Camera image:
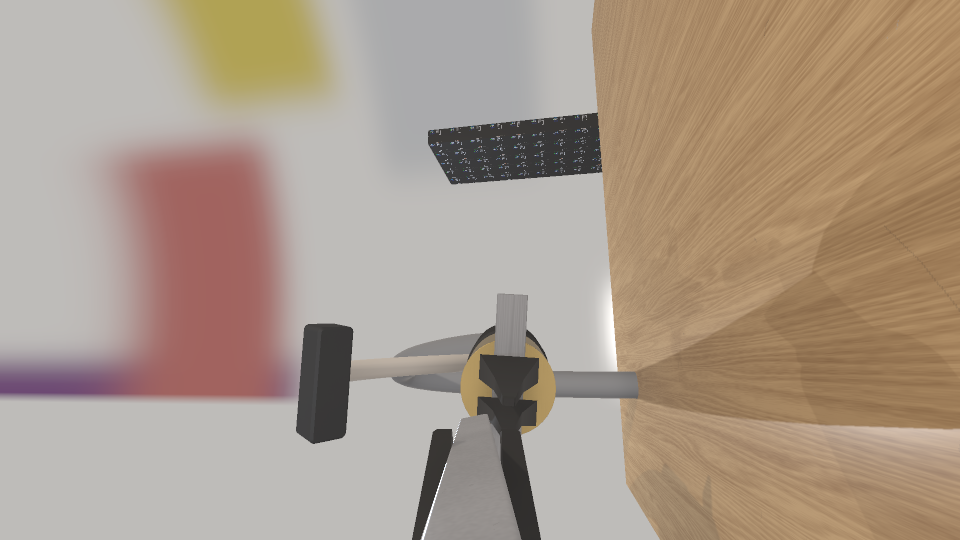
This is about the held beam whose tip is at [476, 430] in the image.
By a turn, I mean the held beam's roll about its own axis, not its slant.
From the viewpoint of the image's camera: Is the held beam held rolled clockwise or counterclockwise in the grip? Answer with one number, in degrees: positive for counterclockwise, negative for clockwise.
11
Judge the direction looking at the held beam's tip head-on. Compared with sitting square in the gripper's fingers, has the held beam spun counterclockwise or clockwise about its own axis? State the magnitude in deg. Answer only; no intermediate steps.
Clockwise, 11 degrees
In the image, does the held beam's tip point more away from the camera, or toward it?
Away
